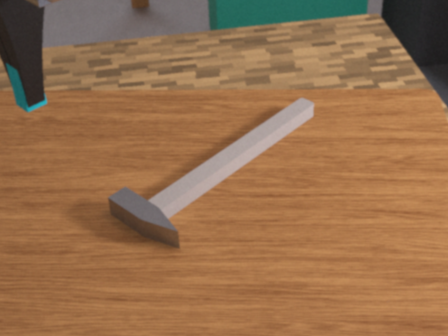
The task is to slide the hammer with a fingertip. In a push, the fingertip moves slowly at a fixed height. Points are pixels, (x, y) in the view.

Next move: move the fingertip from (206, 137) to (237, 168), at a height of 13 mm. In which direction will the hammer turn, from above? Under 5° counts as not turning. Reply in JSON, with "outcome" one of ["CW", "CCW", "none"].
{"outcome": "CW"}
